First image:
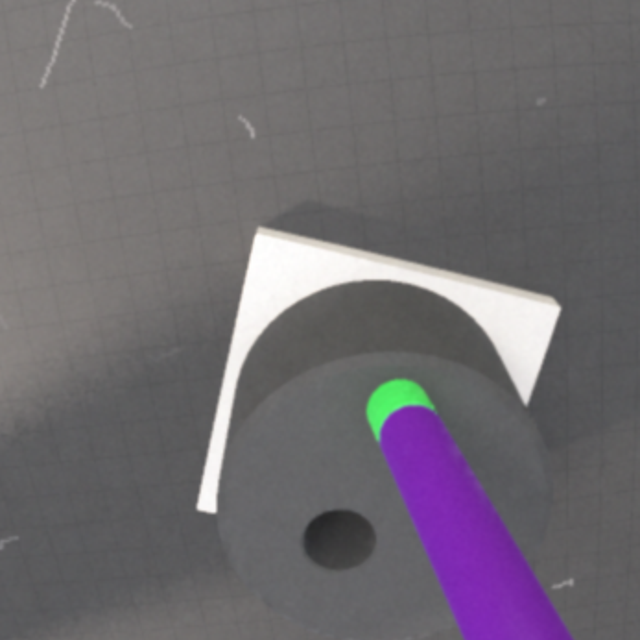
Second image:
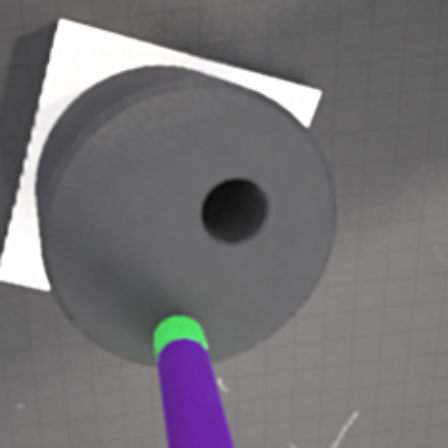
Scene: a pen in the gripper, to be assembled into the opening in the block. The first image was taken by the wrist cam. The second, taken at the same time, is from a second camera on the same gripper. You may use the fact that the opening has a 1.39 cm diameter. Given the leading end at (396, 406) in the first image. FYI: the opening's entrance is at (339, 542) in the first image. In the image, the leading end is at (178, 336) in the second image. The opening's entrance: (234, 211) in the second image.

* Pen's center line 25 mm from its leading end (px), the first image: (431, 472)
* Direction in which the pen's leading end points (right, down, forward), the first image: [-0.16, -0.35, 0.92]
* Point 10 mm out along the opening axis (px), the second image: (249, 225)
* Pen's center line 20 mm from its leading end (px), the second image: (187, 381)
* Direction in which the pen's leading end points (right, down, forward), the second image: [0.07, -0.40, 0.91]
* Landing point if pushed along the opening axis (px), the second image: (177, 335)
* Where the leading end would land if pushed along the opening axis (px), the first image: (396, 405)
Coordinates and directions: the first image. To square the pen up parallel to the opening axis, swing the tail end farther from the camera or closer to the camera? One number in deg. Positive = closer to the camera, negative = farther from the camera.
-1
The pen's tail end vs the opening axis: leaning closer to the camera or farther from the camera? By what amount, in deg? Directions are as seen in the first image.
1° closer
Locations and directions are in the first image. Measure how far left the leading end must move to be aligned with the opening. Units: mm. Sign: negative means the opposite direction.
13.1
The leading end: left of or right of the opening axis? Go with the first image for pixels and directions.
Right
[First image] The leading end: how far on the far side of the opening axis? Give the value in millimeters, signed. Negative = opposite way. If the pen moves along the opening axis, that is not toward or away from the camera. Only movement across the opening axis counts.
-26.9
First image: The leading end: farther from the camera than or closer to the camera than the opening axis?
Closer
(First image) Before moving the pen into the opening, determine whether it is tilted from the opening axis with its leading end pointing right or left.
Left
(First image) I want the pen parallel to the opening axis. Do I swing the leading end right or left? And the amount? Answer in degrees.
7° right
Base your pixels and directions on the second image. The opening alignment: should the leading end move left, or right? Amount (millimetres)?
10.2 mm right
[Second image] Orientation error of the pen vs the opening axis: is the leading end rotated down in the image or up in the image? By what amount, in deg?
1° up
